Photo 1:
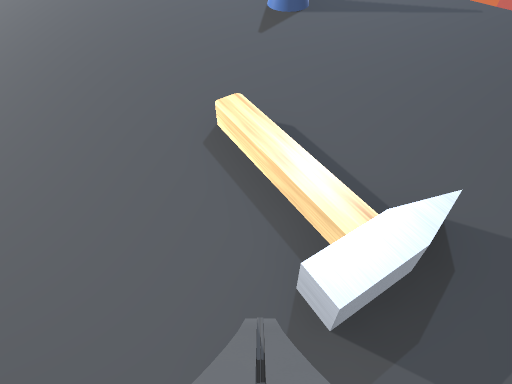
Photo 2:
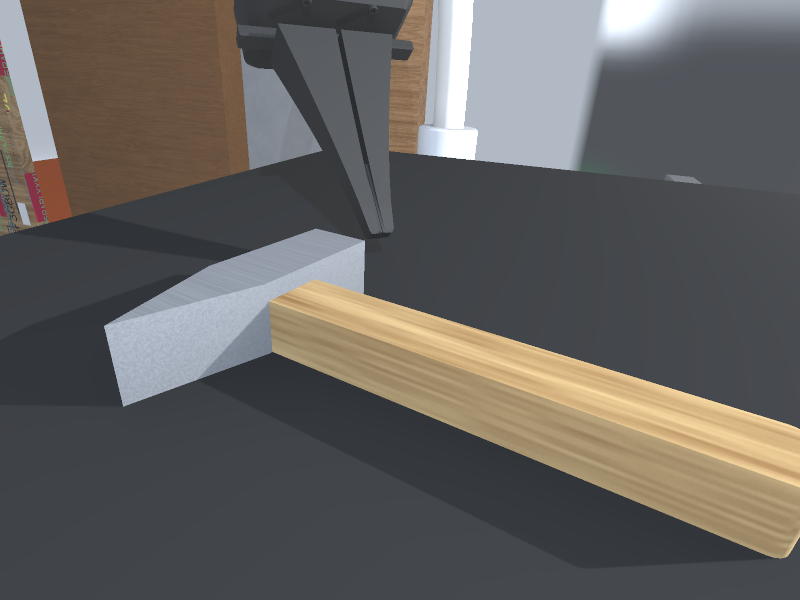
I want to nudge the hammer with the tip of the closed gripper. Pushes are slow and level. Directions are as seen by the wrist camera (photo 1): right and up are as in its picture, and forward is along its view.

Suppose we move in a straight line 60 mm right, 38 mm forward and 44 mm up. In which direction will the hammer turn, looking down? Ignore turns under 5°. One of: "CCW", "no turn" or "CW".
CW

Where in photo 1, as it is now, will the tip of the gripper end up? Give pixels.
[371, 215]
